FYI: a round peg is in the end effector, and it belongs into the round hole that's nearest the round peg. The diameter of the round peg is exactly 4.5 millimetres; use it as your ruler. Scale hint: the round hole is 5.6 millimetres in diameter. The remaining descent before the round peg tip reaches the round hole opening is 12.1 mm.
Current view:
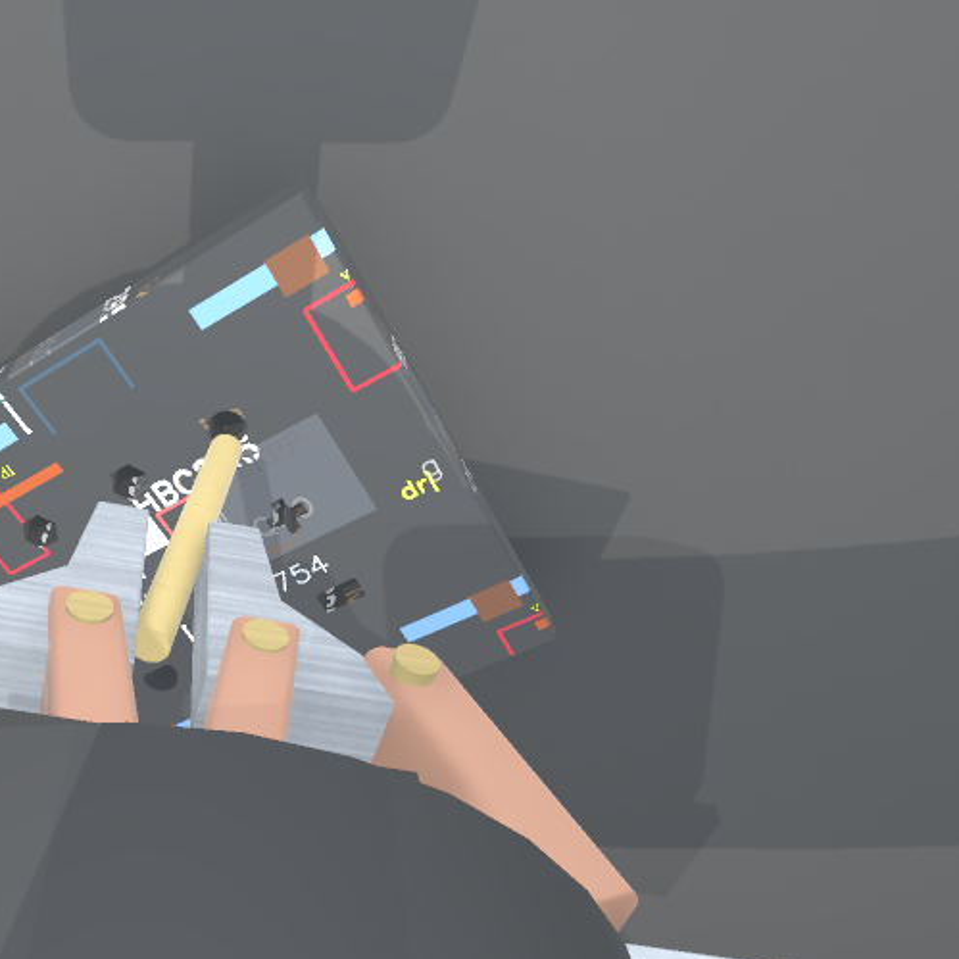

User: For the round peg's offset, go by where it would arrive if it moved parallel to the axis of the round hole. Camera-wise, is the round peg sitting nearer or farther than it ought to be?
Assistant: nearer
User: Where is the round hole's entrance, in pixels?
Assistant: [227, 429]
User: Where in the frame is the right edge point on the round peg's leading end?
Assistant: [242, 451]
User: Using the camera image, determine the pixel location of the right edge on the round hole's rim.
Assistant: [245, 431]
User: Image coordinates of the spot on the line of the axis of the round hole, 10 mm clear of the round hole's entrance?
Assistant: [223, 461]
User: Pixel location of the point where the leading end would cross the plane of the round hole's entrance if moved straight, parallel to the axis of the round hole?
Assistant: [230, 410]
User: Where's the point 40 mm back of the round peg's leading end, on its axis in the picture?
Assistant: [160, 616]
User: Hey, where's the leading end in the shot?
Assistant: [226, 449]
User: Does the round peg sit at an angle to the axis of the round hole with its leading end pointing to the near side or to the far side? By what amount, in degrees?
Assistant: 0°
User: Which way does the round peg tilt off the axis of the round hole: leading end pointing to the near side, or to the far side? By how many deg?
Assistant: 0°
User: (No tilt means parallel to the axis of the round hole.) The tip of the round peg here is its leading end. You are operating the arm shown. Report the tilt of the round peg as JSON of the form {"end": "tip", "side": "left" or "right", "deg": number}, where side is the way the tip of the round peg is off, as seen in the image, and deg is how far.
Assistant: {"end": "tip", "side": "right", "deg": 7}
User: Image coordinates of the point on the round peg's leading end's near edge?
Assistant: [227, 434]
